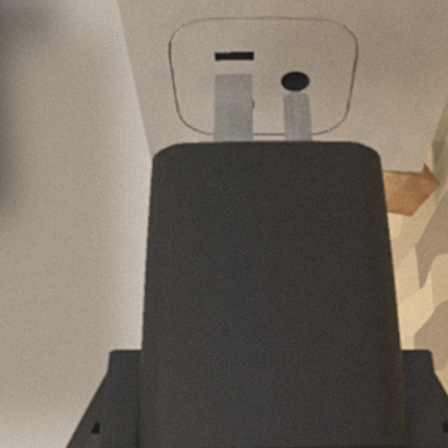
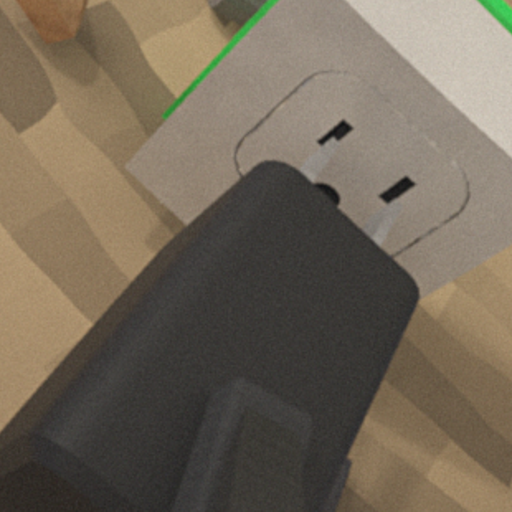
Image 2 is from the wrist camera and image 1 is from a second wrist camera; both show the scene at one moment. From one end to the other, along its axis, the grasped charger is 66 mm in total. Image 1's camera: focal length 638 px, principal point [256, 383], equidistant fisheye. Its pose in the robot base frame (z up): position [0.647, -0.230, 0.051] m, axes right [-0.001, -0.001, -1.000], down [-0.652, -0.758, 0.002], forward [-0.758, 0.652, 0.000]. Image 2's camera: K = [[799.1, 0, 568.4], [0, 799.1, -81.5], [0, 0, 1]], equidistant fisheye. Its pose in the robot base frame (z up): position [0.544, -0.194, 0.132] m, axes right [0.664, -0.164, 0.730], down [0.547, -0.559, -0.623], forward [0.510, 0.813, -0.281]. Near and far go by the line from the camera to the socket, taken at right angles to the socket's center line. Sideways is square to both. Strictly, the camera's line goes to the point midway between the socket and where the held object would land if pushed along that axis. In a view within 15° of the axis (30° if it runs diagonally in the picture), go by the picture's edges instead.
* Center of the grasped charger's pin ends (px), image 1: [263, 98]
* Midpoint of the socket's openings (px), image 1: [263, 81]
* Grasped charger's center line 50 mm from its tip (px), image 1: [270, 364]
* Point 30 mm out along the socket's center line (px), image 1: [264, 211]
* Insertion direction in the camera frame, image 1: [0.00, -0.94, 0.33]
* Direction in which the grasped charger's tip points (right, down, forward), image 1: [-0.02, -0.97, 0.26]
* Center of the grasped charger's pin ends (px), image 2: [336, 195]
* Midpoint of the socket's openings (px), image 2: [346, 178]
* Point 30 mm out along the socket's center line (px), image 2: [273, 316]
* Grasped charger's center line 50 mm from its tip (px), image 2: [164, 446]
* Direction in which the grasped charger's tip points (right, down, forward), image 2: [0.15, -0.28, 0.95]
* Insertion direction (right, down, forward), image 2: [0.09, -0.32, 0.94]
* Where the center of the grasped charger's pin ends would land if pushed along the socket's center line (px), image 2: [345, 178]
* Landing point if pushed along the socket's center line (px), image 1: [263, 81]
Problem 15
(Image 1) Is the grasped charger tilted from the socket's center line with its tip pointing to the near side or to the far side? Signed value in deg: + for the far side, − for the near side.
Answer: -4
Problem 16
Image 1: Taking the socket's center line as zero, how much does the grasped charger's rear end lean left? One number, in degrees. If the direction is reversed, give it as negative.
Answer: -1
